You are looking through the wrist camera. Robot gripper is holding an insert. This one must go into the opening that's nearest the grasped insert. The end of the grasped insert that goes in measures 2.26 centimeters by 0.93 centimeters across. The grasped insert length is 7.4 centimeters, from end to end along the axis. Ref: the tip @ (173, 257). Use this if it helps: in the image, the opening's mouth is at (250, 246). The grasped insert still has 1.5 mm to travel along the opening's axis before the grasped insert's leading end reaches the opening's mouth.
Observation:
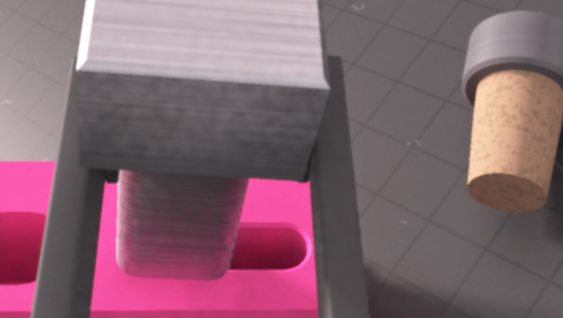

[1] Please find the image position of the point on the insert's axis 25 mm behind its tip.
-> (182, 187)
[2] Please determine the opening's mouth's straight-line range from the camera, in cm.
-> 18.4 cm
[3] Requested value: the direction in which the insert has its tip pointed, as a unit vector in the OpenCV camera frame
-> [-0.12, 0.64, 0.76]
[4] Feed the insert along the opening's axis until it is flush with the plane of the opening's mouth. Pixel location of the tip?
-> (174, 261)
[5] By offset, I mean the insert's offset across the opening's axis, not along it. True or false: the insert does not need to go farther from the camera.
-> False
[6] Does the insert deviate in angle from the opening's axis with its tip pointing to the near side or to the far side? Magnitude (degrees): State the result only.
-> 1 deg to the far side
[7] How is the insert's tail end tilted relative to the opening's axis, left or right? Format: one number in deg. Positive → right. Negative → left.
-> 7
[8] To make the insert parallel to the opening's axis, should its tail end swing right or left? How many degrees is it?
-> 7 deg left
